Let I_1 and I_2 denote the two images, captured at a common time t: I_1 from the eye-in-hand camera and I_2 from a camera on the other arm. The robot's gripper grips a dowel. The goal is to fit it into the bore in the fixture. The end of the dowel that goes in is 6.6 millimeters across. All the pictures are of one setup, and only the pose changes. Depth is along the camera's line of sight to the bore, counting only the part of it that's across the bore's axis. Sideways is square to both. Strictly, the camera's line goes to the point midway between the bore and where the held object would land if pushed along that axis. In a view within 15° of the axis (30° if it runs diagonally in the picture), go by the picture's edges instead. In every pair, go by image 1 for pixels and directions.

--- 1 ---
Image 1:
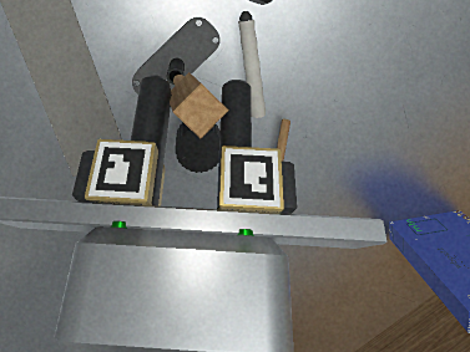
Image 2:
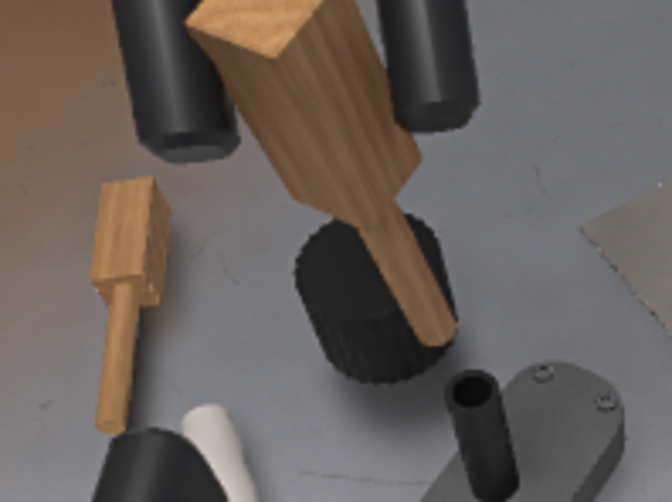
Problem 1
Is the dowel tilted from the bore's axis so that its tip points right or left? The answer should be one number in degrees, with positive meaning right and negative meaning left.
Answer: -7
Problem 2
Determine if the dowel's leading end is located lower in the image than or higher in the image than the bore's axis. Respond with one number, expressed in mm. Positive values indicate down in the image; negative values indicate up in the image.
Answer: -3.1
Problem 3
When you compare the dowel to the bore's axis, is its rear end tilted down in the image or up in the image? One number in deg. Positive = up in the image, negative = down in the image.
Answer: +6
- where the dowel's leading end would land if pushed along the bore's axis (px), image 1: [180, 71]

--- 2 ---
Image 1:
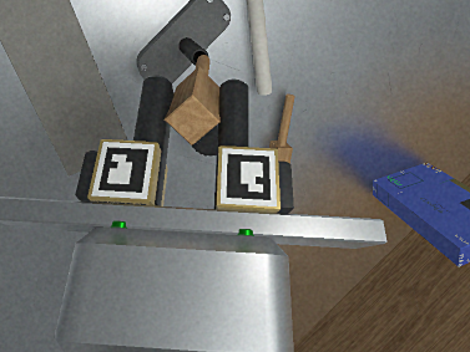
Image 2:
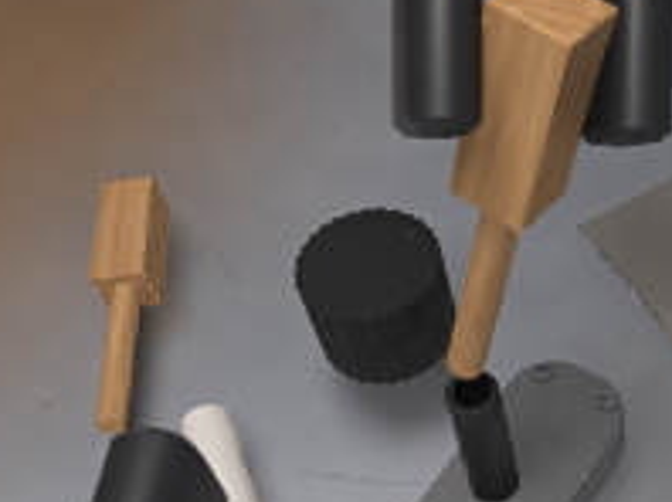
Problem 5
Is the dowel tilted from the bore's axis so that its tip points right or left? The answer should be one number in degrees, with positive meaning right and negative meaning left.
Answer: +18
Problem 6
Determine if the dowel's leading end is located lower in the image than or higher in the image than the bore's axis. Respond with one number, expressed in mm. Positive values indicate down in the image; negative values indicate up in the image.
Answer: -0.2
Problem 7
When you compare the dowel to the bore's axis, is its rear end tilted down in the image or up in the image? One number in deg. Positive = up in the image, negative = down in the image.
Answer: -1
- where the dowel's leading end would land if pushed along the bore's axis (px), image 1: [199, 57]

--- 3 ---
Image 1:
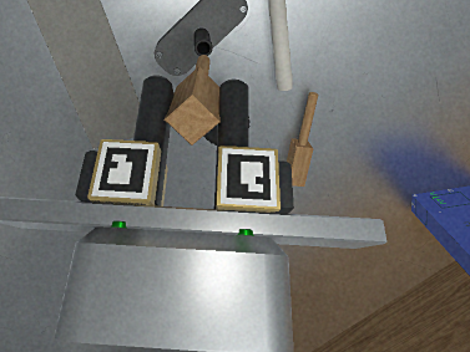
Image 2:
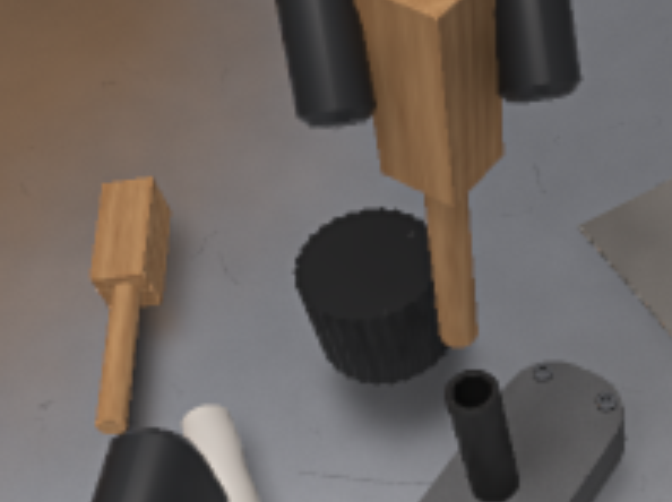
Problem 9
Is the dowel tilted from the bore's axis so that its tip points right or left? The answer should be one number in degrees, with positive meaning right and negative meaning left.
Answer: +5
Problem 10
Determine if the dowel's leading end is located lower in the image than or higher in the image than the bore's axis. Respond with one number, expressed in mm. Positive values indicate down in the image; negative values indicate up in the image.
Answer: +3.8
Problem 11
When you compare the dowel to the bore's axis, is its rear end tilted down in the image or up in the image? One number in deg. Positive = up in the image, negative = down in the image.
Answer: 0
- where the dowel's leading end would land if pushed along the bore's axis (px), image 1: [202, 54]

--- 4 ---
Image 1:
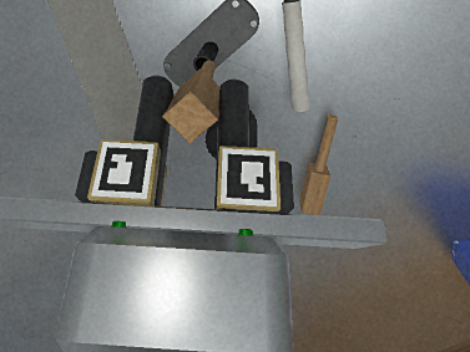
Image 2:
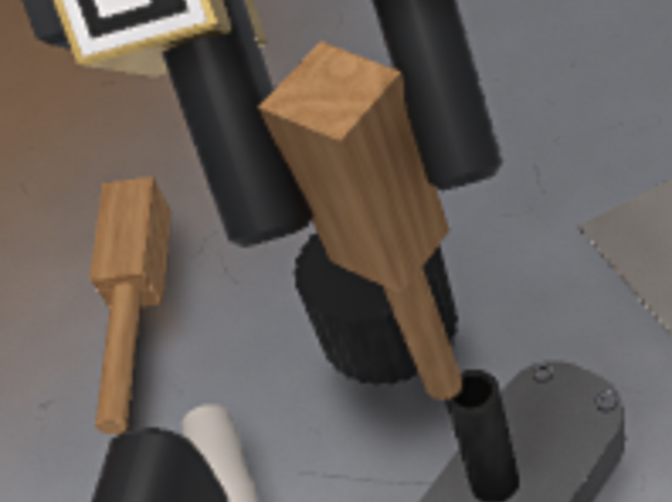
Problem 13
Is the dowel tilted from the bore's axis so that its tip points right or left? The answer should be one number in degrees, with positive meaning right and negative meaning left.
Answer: -1
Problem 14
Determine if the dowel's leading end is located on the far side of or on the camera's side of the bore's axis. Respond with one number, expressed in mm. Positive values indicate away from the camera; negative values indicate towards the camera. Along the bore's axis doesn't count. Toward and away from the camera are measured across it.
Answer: -2.1
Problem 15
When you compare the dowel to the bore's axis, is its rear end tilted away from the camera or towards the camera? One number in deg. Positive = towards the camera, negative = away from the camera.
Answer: +4
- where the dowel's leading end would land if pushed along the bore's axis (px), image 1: [210, 64]

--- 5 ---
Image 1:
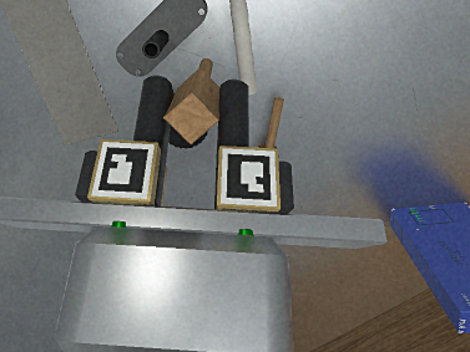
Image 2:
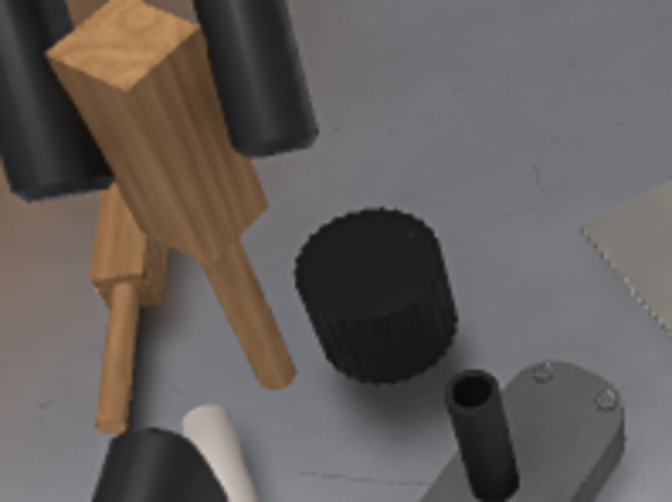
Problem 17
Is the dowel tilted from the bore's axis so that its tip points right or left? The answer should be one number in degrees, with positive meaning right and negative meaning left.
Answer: +2
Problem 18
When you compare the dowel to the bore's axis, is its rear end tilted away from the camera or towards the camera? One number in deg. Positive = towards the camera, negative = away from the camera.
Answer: +1
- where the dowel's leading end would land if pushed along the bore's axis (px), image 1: [207, 57]
